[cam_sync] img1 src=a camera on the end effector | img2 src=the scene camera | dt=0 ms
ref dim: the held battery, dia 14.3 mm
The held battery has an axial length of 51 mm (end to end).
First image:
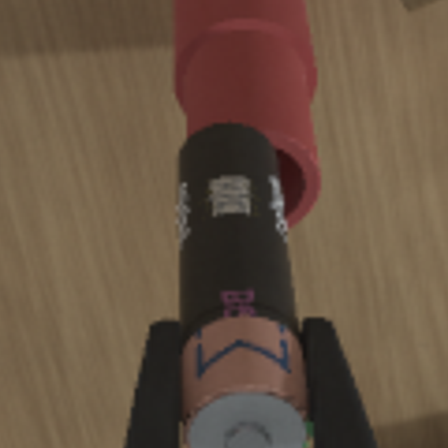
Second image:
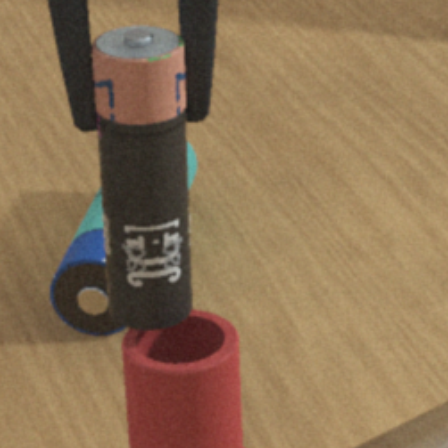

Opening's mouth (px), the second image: (180, 338)
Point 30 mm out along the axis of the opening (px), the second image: (172, 183)
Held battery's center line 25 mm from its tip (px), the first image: (235, 281)
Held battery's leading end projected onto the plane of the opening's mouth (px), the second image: (151, 322)
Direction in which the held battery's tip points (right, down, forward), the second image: [-0.03, 0.88, 0.47]
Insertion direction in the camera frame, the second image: [-0.02, 0.88, 0.47]
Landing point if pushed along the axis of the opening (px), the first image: (226, 151)
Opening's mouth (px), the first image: (254, 186)
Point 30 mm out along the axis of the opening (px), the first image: (266, 331)
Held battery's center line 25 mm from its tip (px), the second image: (144, 181)
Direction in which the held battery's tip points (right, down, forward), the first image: [-0.03, -0.47, 0.88]
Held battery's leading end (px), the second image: (151, 309)
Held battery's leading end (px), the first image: (226, 162)
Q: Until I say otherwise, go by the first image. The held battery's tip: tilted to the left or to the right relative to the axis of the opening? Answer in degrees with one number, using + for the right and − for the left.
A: -1
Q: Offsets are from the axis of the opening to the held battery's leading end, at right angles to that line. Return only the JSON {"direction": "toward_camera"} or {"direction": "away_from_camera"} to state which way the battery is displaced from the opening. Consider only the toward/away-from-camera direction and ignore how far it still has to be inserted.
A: {"direction": "toward_camera"}
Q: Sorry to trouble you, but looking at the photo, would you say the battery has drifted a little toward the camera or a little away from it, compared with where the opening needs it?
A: toward
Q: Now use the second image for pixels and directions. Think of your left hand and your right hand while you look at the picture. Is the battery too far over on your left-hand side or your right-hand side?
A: It's too far over on the left-hand side.
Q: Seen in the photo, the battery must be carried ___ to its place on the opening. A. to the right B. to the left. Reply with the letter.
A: A
